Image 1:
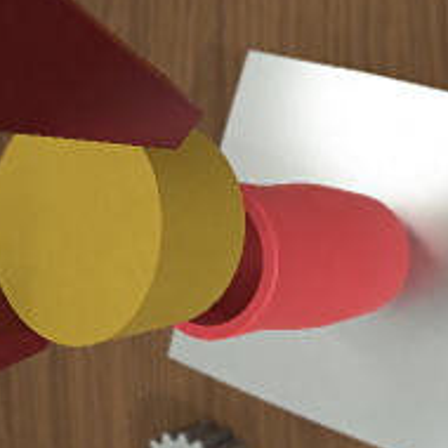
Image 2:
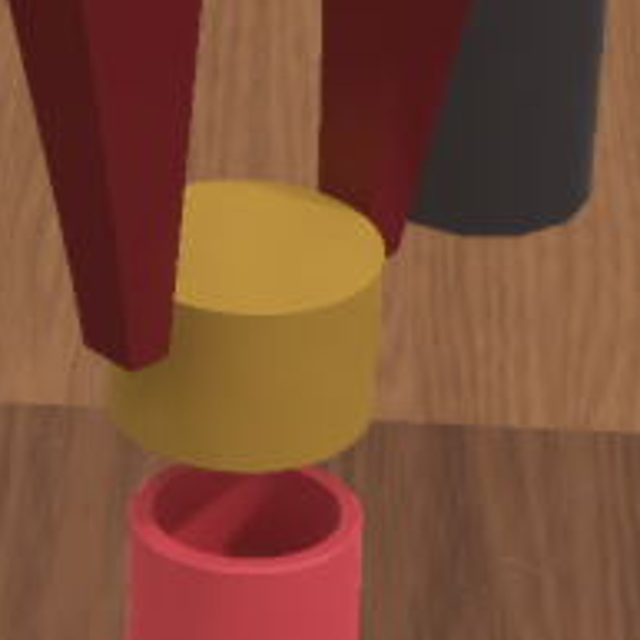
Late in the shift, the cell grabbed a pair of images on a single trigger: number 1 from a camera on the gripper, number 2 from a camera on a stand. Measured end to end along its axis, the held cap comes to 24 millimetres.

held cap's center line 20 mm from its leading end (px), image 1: (81, 223)
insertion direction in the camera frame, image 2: [-0.01, 0.85, 0.53]
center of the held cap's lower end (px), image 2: (238, 402)
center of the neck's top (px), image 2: (246, 509)
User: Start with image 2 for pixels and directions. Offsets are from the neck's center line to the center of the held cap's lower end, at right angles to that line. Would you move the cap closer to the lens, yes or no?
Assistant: Yes
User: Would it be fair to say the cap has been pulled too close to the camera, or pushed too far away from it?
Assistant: pushed
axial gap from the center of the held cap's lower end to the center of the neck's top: 12.7 mm
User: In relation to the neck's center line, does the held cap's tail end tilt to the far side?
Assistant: no
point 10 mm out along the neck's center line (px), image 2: (248, 444)
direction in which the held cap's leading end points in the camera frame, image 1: [0.28, 0.01, 0.96]
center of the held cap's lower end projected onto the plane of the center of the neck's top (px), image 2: (235, 484)
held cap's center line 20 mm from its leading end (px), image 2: (246, 272)
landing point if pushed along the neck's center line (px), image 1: (196, 225)
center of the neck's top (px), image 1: (204, 259)
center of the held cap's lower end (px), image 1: (157, 222)
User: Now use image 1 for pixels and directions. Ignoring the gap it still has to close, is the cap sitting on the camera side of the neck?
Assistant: No
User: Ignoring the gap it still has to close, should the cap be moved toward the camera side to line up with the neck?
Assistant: Yes
